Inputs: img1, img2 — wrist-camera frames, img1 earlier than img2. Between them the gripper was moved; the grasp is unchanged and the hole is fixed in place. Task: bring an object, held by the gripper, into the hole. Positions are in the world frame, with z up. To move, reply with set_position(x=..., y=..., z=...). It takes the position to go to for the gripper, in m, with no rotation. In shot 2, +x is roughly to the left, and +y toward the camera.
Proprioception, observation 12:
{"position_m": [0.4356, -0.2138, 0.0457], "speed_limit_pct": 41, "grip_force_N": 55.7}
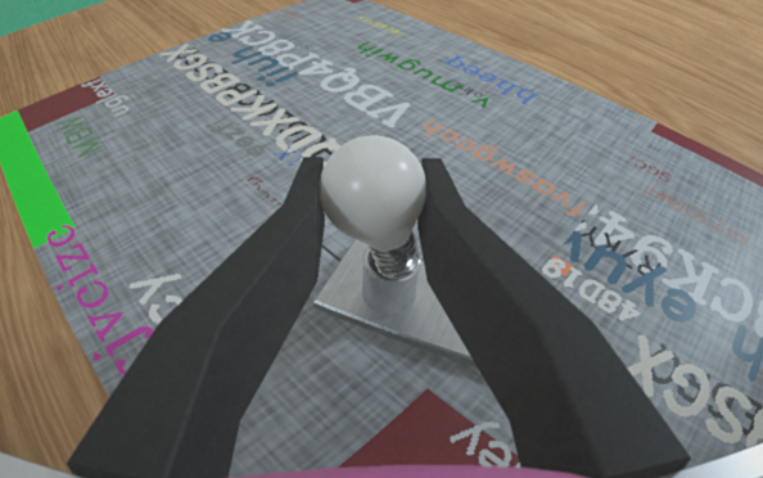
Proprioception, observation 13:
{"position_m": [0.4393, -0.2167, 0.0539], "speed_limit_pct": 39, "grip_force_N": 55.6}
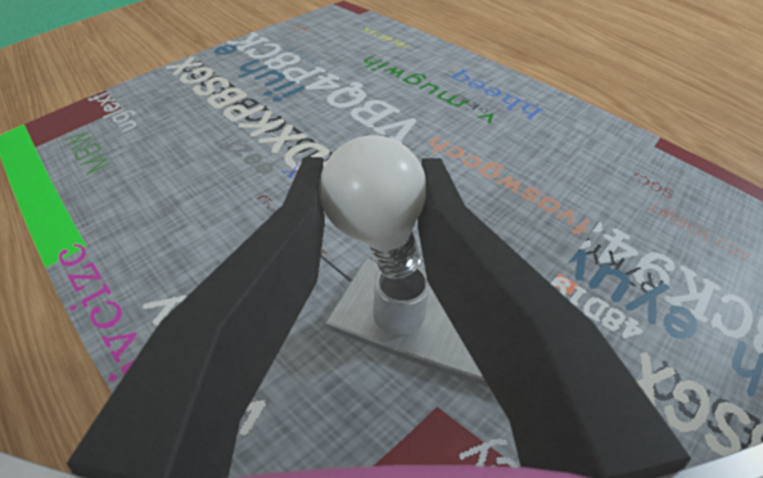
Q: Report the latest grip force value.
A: 55.6 N

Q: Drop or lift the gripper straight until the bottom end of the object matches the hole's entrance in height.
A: set_position(x=0.4393, y=-0.2167, z=0.0437)

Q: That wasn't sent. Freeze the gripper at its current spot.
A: set_position(x=0.4393, y=-0.2167, z=0.0539)
